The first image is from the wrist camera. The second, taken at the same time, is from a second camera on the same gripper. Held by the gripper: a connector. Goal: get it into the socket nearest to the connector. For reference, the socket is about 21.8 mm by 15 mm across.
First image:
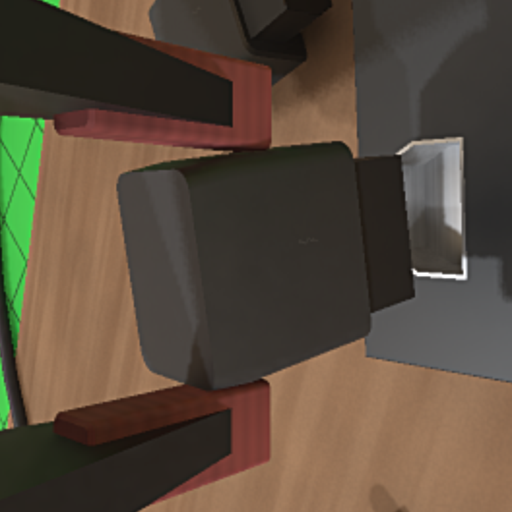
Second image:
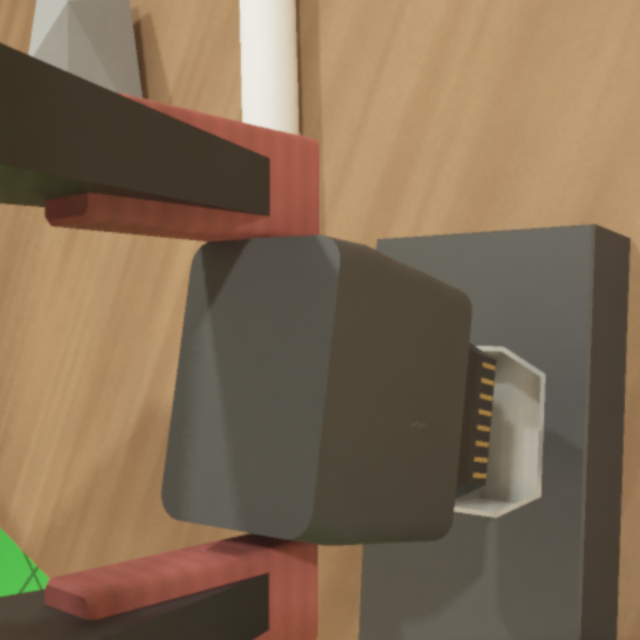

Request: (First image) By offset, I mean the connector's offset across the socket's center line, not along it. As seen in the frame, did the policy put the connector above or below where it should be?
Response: Below
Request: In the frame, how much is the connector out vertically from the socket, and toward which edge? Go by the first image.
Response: 1.8 mm, toward the bottom edge
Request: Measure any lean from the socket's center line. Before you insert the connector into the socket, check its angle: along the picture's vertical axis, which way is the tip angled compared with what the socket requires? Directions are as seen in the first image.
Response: Up
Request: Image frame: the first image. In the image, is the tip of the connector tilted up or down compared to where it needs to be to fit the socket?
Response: up
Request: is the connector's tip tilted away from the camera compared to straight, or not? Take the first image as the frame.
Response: no
